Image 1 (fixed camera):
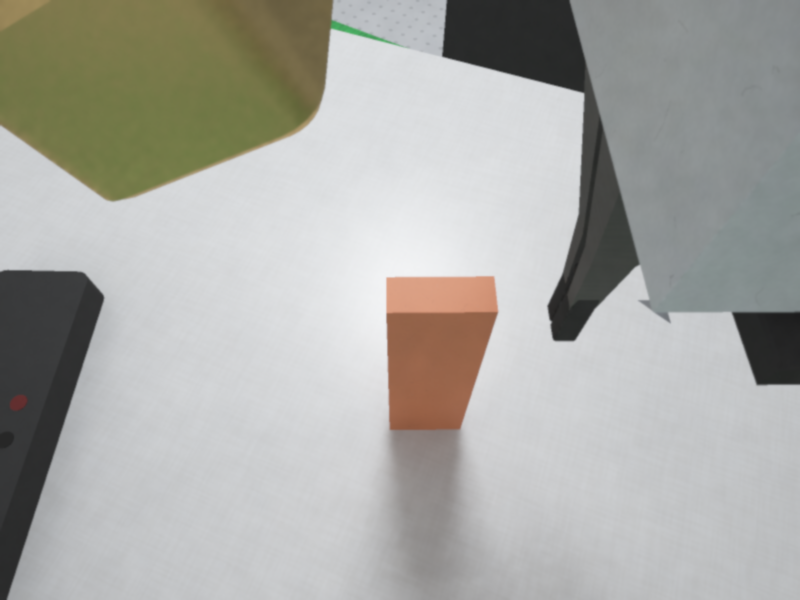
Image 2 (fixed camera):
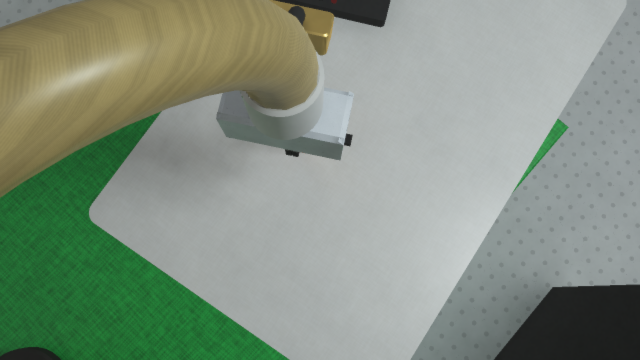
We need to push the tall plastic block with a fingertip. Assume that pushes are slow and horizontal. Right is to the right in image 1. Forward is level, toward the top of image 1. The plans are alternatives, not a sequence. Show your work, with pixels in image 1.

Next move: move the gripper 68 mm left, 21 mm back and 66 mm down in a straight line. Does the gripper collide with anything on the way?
Path of the gripper's tip: (561, 322) to (356, 445)
Height above the table: 92 mm to 26 mm
After 27 mm, a finger hits the tall plastic block at (496, 304).
Answer: Yes.

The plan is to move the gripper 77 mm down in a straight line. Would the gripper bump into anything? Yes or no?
Path of the gripper's tip: (561, 322) to (516, 405)
Height above the table: 92 mm to 14 mm
Nothing is in the way.
Answer: No
